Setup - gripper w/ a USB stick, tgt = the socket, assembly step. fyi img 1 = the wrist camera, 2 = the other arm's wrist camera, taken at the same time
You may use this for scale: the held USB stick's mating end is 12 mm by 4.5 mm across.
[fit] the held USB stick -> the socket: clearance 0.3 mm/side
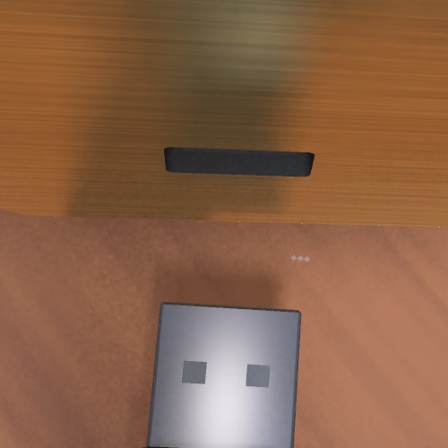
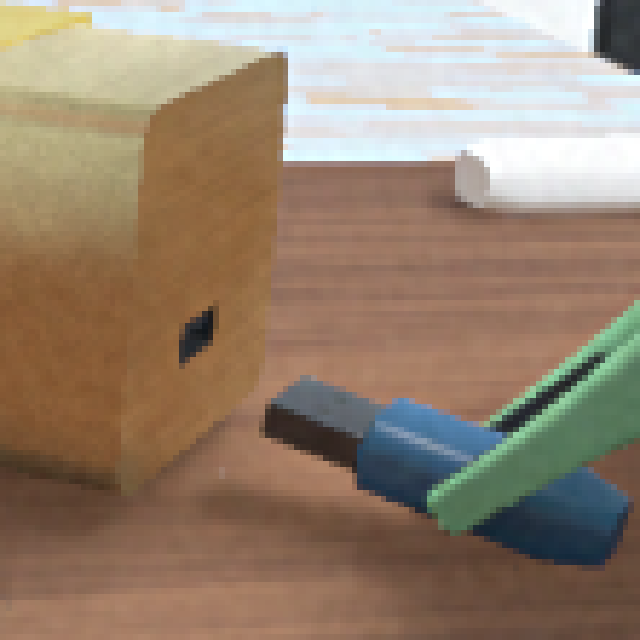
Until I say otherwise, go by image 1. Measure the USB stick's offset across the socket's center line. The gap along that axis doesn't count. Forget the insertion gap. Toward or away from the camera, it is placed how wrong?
Too far away from the camera
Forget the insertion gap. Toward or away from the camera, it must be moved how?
Toward the camera
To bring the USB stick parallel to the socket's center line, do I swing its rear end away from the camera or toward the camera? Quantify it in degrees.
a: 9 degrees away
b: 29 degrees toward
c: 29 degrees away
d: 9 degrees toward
d
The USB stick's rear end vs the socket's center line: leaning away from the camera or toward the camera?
away
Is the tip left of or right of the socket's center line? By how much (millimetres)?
left, 0.3 mm
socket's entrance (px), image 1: (239, 162)
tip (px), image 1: (231, 308)
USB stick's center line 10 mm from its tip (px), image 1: (222, 427)
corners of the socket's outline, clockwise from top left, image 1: (163, 146), (315, 152), (309, 177), (166, 172)
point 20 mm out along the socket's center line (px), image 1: (232, 398)
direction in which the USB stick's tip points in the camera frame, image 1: [0.05, -0.97, 0.25]
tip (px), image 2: (281, 404)
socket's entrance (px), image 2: (197, 335)
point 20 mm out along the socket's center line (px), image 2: (361, 365)
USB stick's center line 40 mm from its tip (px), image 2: (613, 532)
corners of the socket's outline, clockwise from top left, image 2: (180, 327), (217, 302), (213, 342), (177, 369)
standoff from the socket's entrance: 11.1 mm
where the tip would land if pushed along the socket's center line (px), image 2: (193, 386)
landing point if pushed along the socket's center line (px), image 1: (234, 191)
